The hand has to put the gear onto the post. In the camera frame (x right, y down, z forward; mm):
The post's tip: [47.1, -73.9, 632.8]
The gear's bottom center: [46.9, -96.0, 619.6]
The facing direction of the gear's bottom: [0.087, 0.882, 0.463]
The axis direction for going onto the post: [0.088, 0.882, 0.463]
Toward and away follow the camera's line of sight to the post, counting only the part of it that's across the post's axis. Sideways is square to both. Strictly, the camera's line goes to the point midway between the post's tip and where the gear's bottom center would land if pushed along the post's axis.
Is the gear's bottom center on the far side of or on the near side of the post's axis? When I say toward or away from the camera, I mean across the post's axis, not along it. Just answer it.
near side
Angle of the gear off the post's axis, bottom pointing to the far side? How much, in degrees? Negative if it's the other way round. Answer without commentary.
0
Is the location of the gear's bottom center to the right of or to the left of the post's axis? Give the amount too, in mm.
right, 2.2 mm
